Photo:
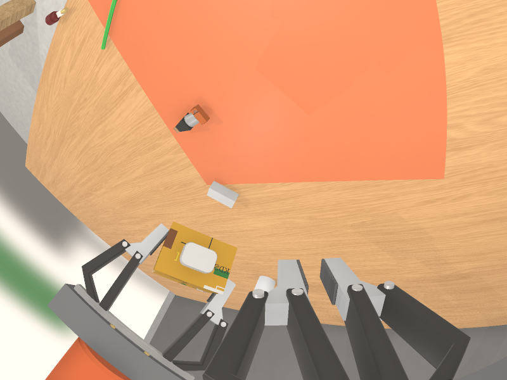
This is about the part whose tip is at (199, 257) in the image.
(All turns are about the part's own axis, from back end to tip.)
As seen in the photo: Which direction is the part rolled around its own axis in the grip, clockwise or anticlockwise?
anticlockwise
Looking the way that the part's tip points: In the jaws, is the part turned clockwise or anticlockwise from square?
clockwise
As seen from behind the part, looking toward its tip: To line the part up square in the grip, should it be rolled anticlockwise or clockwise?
anticlockwise
